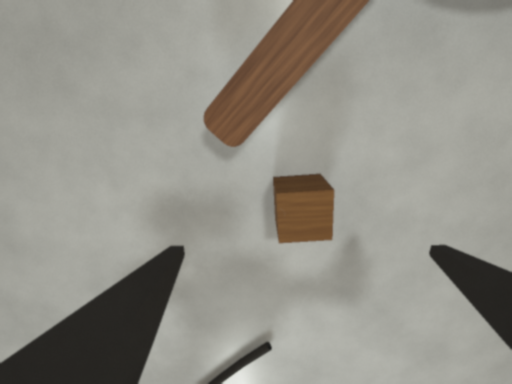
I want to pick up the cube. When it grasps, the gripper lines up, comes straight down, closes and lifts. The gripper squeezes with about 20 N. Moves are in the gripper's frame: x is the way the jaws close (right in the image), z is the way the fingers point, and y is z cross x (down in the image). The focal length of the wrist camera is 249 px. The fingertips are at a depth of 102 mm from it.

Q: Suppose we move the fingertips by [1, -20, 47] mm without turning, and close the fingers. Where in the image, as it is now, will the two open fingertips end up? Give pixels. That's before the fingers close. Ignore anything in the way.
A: [205, 171] and [385, 171]

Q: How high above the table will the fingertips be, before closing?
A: 11 mm

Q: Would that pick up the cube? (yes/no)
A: no
